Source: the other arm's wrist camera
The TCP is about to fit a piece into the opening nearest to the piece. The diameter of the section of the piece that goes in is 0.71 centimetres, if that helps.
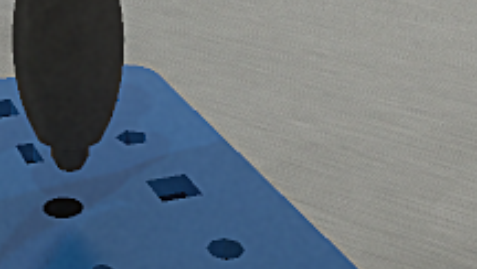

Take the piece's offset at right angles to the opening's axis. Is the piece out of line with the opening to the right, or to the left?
right

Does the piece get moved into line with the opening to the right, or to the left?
left

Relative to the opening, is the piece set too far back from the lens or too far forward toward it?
Too far back from the lens, 1.6 mm.
